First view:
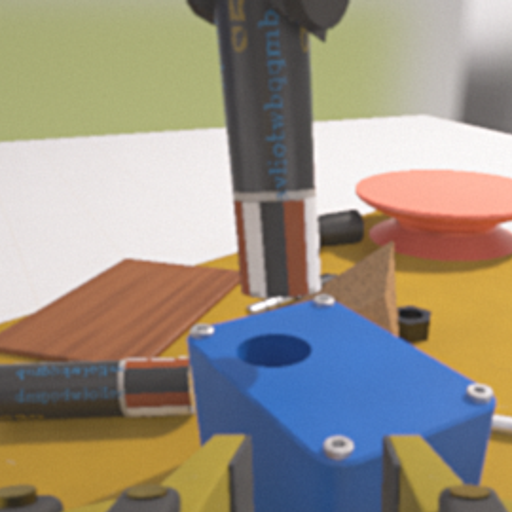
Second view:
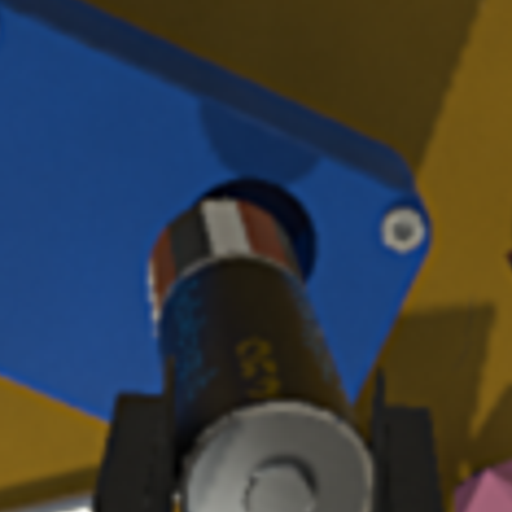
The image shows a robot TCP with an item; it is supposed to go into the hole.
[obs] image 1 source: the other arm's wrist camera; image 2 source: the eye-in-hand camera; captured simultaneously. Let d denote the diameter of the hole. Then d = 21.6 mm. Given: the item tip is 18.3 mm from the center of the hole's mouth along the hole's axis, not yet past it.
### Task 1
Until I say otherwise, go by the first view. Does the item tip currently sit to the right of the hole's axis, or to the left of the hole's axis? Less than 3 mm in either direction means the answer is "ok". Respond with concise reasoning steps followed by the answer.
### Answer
Leading end at (280, 291), hole at (274, 349)
Gap along the axis ≈ 18.3 mm
Pushed straight in, it lands at (282, 353)
Its miss has a component of 8.5 px to the right
Scale that way ≈ 3.53 px/mm
Offset = 8.5 / 3.53 = 2.4 mm
Answer: ok

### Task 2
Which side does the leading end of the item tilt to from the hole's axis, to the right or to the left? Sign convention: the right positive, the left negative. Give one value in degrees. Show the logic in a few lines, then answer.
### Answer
Leading end at (280, 291)
50 mm back along its center line: (266, 71)
If it were straight, that would be at (273, 70)
The difference has a component of 7.2 px to the left
At about 4.48 px/mm, that's 7.2 / 4.48 = 1.6 mm
Its back end leans asin(1.6 / 50) = 2° that way, so its leading end points to the right
Answer: 2

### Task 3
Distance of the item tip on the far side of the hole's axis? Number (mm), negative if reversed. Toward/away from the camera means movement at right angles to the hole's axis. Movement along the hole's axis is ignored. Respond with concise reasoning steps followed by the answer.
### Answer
Leading end at (280, 291), hole at (274, 349)
Gap along the axis ≈ 18.3 mm
Pushed straight in, it lands at (282, 353)
Its miss has a component of 3.8 px nearer to the camera
Scale that way ≈ 1.59 px/mm
Offset = 3.8 / 1.59 = 2.4 mm
Answer: -2.4

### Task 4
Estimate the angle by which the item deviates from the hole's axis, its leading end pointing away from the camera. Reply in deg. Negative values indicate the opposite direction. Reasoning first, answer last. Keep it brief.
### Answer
If it were straight, the item would be seen about 69° from end-on
It's seen about 79° from end-on
Its back end leans 79 - 69 = 10° further from the camera, so its leading end points nearer to the camera
Answer: -10

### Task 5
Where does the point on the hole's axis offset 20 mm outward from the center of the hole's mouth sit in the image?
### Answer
(271, 281)

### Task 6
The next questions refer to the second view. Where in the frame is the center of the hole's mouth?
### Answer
(248, 246)

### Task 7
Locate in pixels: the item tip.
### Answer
(221, 269)

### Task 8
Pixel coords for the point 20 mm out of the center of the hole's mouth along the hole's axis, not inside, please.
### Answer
(244, 275)

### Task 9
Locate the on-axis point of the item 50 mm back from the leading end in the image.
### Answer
(257, 414)

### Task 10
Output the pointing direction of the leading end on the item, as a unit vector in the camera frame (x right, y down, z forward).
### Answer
[-0.12, -0.43, 0.90]

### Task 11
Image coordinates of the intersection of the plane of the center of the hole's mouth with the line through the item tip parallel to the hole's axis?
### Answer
(226, 243)

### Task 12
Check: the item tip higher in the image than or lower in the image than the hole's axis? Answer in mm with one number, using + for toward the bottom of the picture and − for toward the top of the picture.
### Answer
-0.5

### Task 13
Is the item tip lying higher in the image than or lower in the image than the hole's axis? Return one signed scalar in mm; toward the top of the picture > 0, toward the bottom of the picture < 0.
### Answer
0.5

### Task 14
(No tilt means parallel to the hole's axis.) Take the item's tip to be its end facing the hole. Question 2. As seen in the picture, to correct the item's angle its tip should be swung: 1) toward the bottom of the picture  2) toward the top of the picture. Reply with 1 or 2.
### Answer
1

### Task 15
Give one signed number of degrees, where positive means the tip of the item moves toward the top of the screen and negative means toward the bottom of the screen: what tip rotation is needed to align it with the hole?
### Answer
-7
